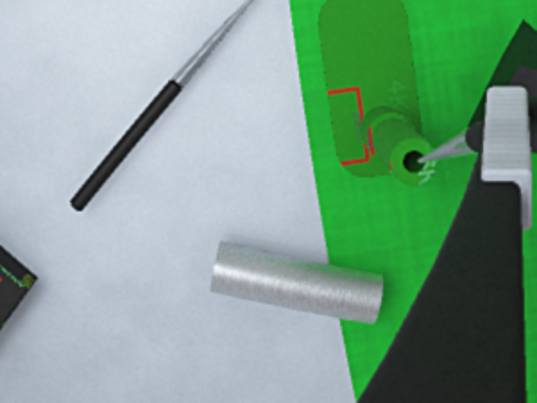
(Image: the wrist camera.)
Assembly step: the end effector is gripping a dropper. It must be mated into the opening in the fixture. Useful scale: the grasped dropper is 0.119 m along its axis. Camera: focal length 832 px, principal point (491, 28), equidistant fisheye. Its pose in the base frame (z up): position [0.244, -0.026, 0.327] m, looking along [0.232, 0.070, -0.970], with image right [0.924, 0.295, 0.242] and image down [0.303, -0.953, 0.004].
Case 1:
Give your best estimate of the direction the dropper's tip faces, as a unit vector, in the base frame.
[-0.01, -0.26, -0.97]
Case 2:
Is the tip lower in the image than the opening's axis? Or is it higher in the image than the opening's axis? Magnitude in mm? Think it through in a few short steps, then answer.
Tip at (420, 161), opening at (414, 161)
Gap along the axis ≈ 21.6 mm
Pushed straight in, it lands at (408, 149)
Its miss has a component of 12.4 px toward the top of the picture
Scale that way ≈ 3.3 px/mm
Offset = 12.4 / 3.3 = 3.8 mm
So: Higher, 3.8 mm
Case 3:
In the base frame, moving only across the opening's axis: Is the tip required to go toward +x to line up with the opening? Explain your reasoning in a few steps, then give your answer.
Move to the right ≈ 1.7 mm, along [0.95, 0.30, 0.00]
Move toward the bottom of the picture ≈ 3.8 mm, along [0.30, -0.95, 0.00]
x: 1.7 × 0.95 + 3.8 × 0.3 = 2.8 mm
So: Yes
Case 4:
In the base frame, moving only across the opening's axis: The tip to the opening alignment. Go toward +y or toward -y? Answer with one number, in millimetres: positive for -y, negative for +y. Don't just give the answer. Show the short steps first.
Move to the right ≈ 1.7 mm, along [0.95, 0.30, 0.00]
Move toward the bottom of the picture ≈ 3.8 mm, along [0.30, -0.95, 0.00]
y: 1.7 × 0.3 + 3.8 × -0.95 = -3.1 mm
So: 3.1
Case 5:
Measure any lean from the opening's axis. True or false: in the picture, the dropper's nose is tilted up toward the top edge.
False
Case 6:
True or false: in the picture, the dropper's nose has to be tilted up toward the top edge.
True
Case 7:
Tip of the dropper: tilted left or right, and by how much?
Left by 5°
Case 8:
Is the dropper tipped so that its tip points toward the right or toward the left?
Its tip points toward the left.
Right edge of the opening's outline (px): (425, 161)
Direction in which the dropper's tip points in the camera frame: [-0.32, 0.24, 0.92]
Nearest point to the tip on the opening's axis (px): (426, 174)
